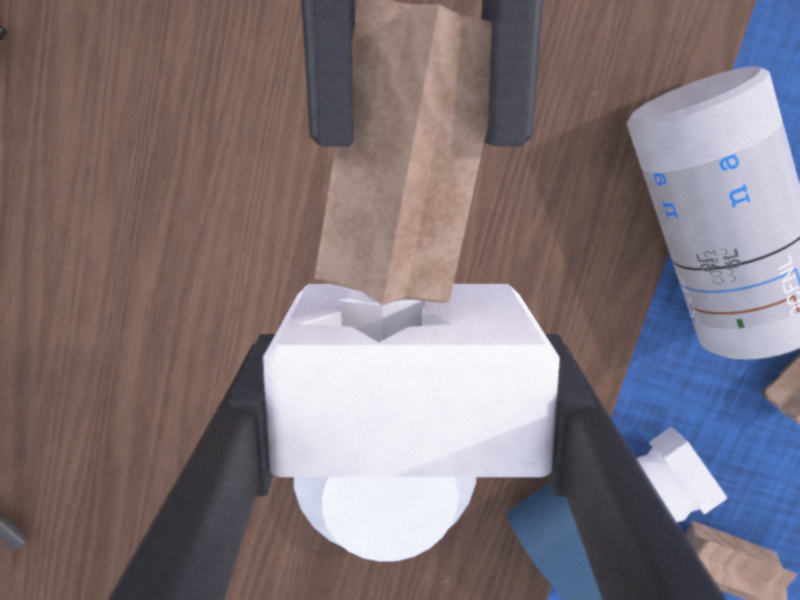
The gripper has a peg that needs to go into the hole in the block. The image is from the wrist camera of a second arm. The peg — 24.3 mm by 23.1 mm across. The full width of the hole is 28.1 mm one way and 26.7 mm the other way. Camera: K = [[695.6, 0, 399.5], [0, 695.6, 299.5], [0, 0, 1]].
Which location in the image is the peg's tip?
[381, 287]
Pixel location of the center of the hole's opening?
[381, 315]
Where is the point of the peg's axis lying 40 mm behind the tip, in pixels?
[424, 60]
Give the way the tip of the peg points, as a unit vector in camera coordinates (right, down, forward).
[-0.19, 0.94, 0.27]
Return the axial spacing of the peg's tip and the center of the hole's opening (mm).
5.8 mm
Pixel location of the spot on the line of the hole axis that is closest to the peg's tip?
[381, 285]
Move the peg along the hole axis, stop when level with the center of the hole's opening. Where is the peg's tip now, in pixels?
[382, 317]
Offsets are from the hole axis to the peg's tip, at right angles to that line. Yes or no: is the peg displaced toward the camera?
Yes
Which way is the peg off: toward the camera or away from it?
Toward the camera, 1.3 mm.
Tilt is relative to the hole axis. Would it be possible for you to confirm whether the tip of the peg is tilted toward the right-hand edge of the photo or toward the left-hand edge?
It is tilted toward the left-hand edge.
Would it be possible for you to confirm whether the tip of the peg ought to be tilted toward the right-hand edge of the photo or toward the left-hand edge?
It ought to be tilted toward the right-hand edge.
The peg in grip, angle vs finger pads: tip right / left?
Left
